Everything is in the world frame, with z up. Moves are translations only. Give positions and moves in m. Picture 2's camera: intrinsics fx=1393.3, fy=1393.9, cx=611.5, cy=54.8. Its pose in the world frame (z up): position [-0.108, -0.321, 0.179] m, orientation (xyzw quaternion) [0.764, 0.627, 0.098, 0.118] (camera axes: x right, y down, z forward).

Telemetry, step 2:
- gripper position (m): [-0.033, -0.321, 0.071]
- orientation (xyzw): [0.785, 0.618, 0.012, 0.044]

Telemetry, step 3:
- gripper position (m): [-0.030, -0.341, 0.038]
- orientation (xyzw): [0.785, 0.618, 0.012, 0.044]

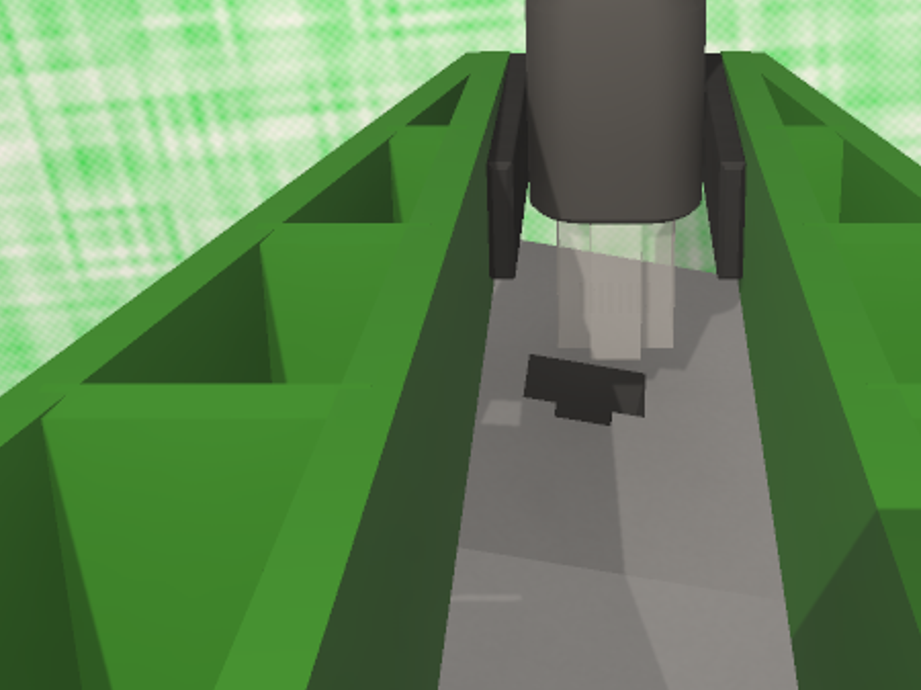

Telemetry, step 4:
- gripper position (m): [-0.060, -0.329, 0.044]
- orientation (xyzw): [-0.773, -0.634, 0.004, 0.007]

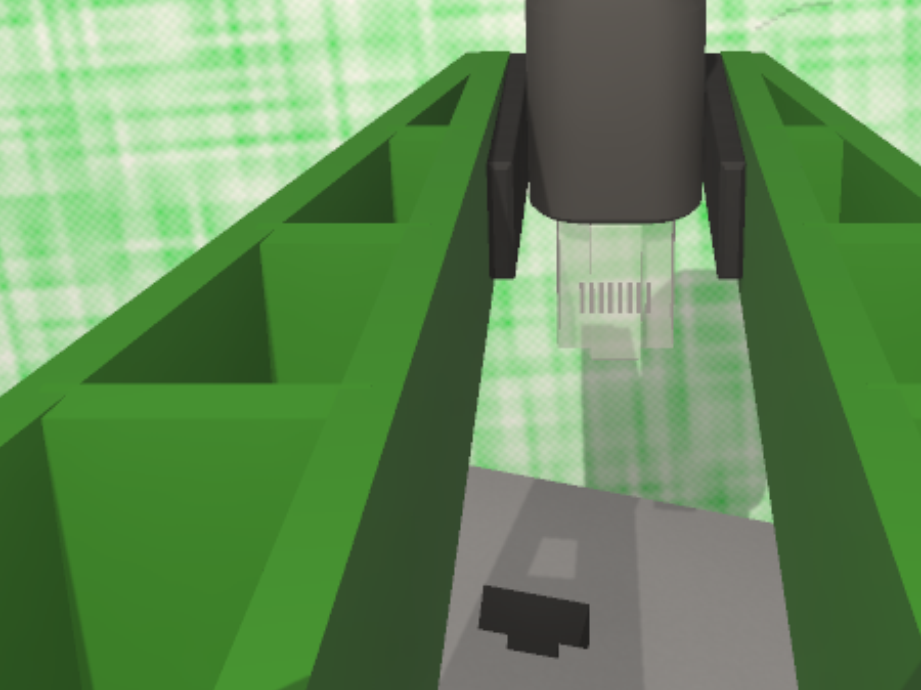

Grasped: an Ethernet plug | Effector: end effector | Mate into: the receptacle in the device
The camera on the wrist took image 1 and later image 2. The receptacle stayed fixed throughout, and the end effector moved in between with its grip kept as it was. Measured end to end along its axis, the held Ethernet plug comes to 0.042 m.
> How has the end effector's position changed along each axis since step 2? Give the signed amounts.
[-0.027, -0.008, -0.027]
